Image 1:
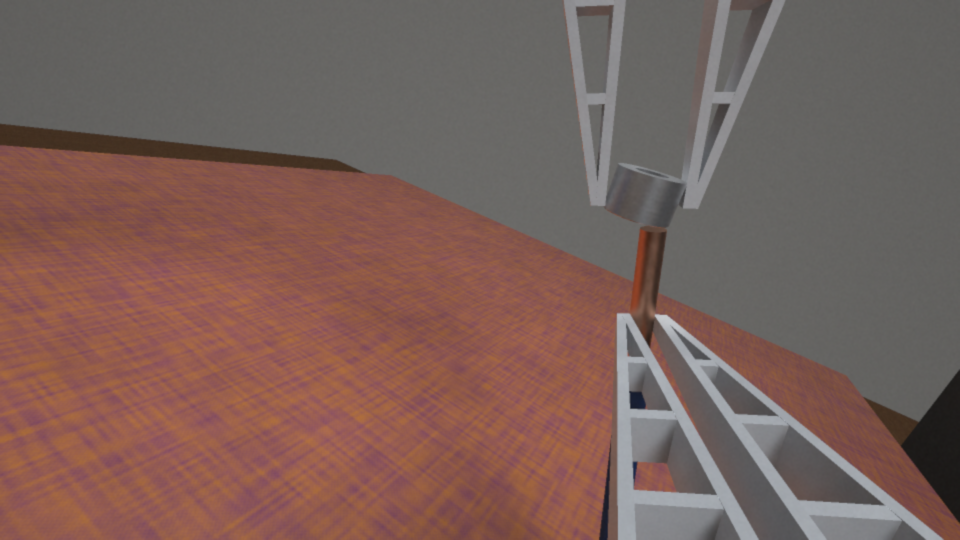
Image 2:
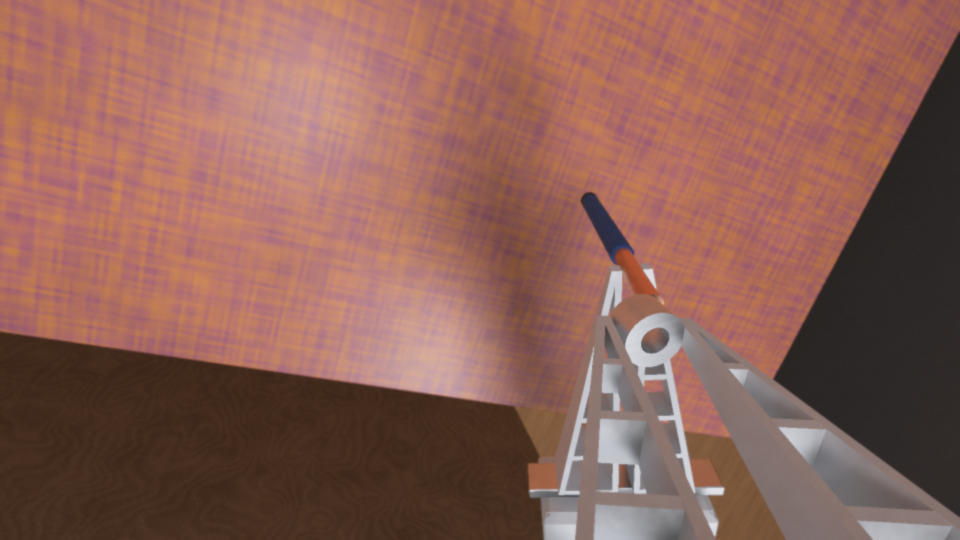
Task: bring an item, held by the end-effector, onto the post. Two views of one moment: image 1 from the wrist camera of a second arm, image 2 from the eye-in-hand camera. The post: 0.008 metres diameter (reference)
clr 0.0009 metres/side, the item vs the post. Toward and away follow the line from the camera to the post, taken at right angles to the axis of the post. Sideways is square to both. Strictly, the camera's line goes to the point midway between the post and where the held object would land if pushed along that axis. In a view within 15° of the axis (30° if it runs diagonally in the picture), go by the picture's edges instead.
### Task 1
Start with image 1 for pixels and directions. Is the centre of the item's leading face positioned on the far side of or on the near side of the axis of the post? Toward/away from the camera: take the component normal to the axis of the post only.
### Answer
Near side

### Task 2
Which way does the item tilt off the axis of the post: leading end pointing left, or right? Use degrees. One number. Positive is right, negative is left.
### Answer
-14
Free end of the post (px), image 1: (653, 229)
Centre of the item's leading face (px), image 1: (635, 215)
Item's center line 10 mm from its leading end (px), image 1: (647, 183)
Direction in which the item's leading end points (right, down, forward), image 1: [-0.23, 0.89, 0.38]
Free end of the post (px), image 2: (651, 304)
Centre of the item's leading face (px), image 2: (634, 319)
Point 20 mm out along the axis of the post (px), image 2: (670, 334)
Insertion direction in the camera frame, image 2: [0.08, -0.39, 0.92]
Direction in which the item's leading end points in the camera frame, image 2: [-0.17, -0.40, 0.90]
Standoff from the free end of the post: 5 mm
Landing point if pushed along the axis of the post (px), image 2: (631, 313)
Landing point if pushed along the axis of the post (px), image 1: (633, 231)

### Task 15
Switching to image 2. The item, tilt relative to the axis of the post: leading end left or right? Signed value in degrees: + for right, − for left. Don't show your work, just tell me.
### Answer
-11
